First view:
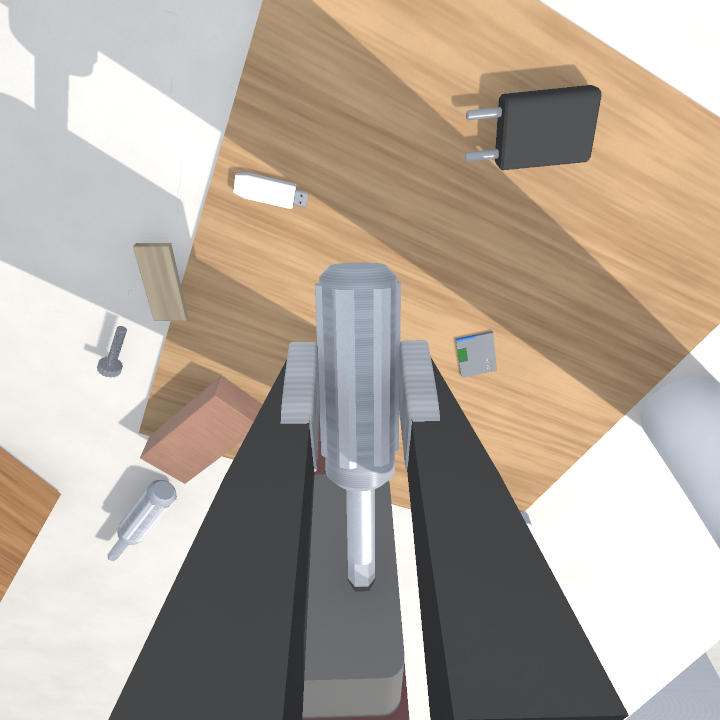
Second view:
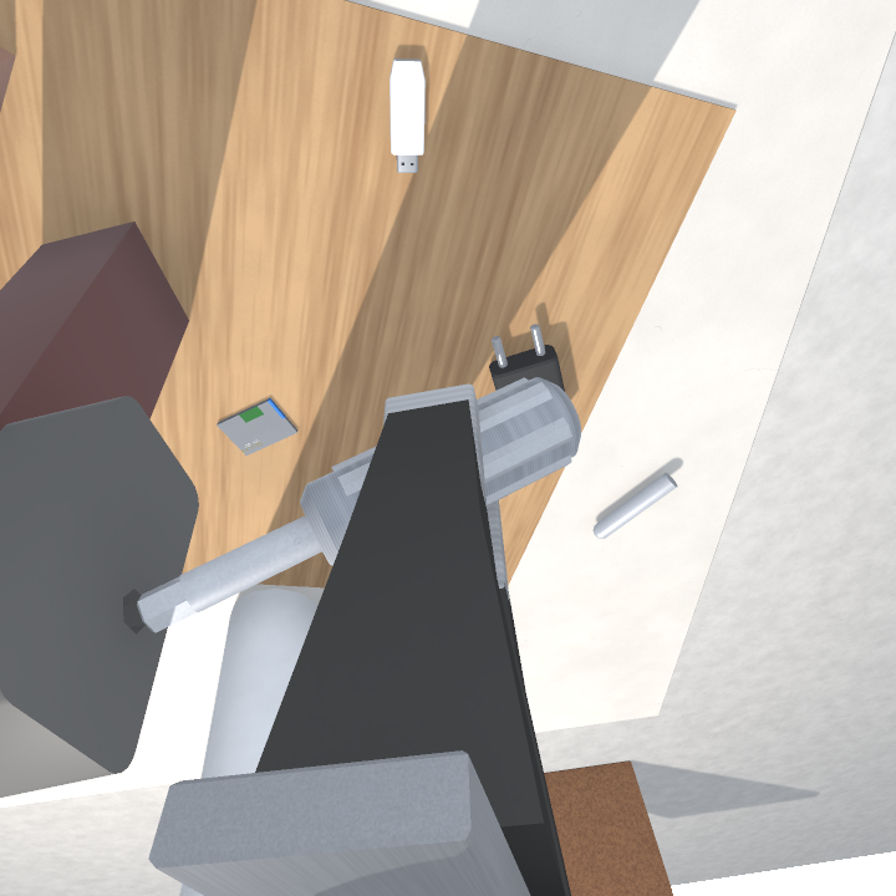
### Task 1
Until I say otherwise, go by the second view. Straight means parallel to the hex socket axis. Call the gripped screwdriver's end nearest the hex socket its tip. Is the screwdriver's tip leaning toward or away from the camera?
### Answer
It's leaning toward the camera.

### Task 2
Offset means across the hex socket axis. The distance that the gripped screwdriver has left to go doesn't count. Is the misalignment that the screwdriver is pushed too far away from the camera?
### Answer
No

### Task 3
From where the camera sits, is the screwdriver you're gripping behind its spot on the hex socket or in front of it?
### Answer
In front

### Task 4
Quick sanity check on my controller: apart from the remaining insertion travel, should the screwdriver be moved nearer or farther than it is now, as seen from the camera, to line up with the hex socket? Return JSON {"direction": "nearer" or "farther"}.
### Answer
{"direction": "farther"}

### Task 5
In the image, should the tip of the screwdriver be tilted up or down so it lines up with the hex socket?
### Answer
up

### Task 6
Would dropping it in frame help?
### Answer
No
